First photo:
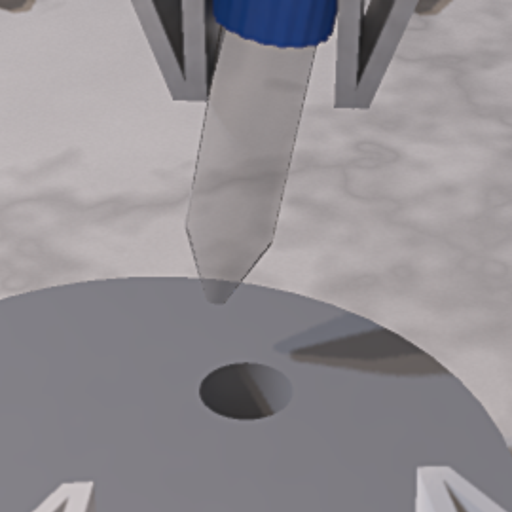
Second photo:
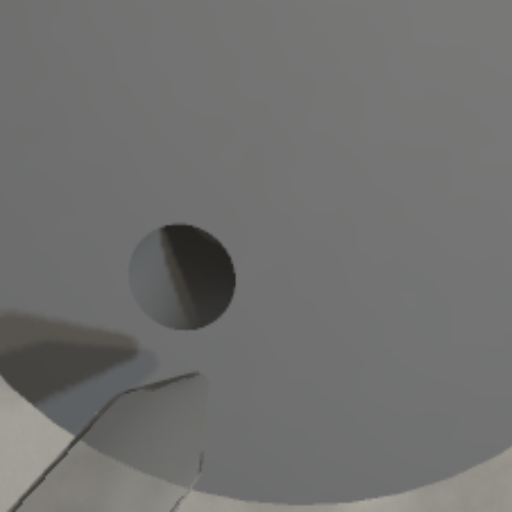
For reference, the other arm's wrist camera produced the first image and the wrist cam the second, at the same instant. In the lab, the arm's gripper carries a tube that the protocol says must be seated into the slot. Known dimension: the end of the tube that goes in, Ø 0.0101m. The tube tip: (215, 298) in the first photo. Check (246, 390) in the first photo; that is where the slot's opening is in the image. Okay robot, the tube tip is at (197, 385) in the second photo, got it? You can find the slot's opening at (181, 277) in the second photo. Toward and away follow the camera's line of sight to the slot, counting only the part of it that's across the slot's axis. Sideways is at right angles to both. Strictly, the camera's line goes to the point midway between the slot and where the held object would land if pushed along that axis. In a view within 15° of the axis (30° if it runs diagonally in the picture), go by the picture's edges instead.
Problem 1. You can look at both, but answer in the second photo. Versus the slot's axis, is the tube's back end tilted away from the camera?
Yes

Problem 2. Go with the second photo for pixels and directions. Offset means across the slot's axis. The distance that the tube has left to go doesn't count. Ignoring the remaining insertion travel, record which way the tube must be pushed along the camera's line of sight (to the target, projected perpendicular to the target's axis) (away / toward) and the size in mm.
Toward, 3.0 mm

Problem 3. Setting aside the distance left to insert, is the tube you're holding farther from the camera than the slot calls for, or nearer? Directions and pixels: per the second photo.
Farther

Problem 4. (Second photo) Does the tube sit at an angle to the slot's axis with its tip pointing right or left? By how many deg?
Right, 8°

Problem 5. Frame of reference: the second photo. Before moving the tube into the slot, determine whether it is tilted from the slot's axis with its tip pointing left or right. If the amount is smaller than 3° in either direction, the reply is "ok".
Right

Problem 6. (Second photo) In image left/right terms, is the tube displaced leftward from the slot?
No

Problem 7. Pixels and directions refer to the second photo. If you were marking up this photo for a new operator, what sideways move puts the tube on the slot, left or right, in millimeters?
Left, 6.4 mm
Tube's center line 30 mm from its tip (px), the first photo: (264, 55)
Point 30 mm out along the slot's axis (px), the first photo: (247, 158)
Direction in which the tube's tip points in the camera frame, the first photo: [-0.16, 0.73, 0.66]
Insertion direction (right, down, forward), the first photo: [0.01, 0.74, 0.67]
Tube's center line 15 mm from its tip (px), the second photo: (110, 492)
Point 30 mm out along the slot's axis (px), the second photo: (57, 472)
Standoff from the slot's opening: 8.7 mm
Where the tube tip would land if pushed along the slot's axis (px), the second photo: (222, 335)
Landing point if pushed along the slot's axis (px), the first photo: (216, 359)
